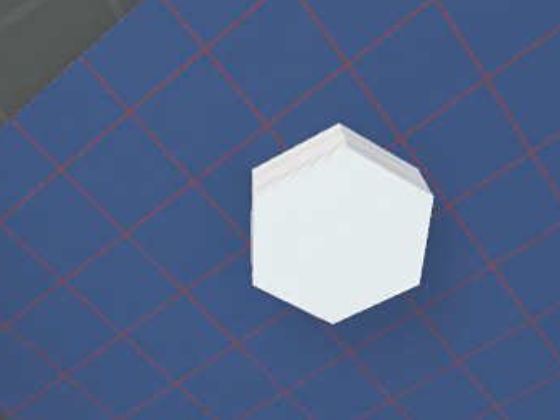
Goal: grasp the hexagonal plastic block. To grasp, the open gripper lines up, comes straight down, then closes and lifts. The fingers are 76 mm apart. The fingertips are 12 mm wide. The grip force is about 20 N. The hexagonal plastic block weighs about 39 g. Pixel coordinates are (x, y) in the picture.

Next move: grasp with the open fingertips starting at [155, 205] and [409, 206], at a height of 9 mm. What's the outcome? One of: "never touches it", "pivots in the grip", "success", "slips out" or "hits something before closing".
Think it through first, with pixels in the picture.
Way in: a finger hits the hexagonal plastic block at [415, 239].
Answer: hits something before closing
